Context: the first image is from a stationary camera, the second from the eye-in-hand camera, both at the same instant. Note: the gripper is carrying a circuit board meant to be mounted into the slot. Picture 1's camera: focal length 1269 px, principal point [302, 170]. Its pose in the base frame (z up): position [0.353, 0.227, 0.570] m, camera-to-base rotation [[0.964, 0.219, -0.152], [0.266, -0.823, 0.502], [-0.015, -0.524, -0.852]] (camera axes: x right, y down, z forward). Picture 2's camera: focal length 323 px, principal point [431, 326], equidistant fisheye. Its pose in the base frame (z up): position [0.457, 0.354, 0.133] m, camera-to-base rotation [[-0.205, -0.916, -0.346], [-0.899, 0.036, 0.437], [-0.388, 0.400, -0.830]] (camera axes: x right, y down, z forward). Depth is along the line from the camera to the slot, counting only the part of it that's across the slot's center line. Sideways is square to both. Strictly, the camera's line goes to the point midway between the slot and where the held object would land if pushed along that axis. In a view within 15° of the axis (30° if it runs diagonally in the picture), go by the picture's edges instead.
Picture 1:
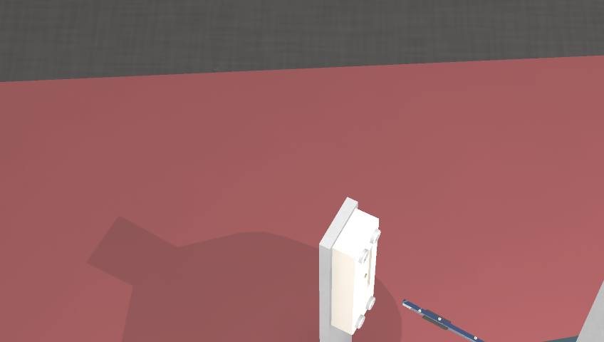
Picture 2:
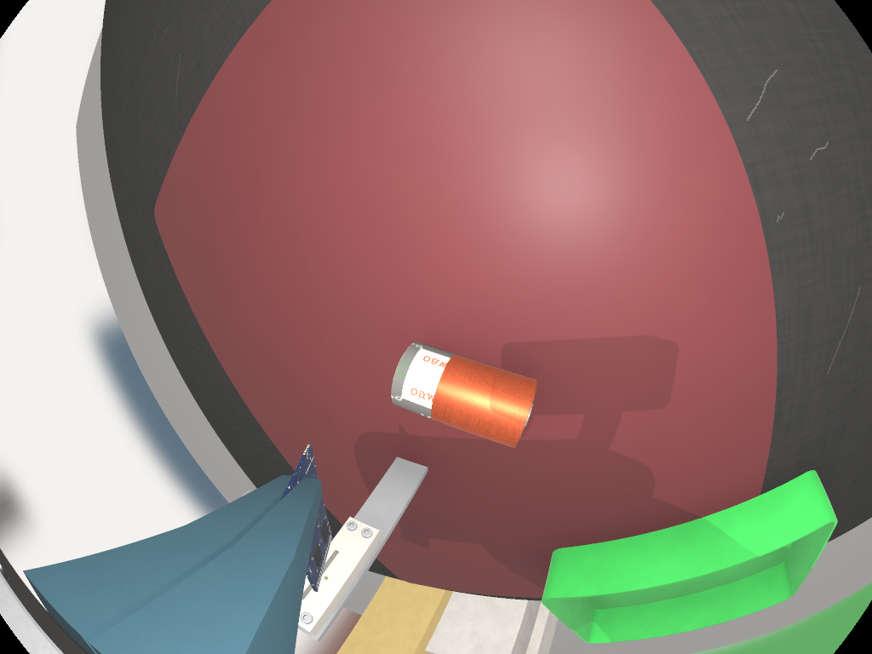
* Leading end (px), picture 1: [402, 301]
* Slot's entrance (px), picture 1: [369, 267]
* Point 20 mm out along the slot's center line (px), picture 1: [413, 288]
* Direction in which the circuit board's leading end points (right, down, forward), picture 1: [-0.88, -0.46, 0.12]
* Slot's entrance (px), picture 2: [319, 574]
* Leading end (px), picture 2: [323, 562]
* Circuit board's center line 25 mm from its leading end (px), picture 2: [313, 533]
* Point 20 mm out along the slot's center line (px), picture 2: [308, 559]
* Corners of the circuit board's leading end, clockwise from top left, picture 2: [329, 536], [332, 536], [317, 592], [314, 591]
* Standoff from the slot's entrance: 18.3 mm
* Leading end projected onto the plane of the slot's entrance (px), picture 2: [332, 575]
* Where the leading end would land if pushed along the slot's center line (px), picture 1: [362, 283]
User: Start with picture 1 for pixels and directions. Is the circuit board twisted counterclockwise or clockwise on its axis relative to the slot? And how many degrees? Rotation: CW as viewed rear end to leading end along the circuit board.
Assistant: Counterclockwise, 22.8°
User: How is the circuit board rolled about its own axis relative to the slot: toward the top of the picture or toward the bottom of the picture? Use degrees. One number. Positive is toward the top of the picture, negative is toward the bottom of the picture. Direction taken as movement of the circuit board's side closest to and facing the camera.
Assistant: -22.8
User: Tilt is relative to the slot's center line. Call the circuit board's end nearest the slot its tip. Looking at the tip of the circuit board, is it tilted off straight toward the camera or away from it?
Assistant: Toward
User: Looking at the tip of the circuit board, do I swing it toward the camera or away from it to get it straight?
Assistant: Away
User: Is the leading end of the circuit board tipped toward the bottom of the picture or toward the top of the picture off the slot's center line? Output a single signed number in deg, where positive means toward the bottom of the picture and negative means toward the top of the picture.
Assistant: -2.9
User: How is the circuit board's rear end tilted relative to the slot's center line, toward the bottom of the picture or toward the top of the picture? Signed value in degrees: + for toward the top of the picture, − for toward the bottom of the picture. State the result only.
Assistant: -2.9
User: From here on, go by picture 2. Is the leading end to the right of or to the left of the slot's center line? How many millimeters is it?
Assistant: Right, 5.3 mm
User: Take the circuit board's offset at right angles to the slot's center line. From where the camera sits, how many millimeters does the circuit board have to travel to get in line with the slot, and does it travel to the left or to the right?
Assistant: 5.3 mm, to the left
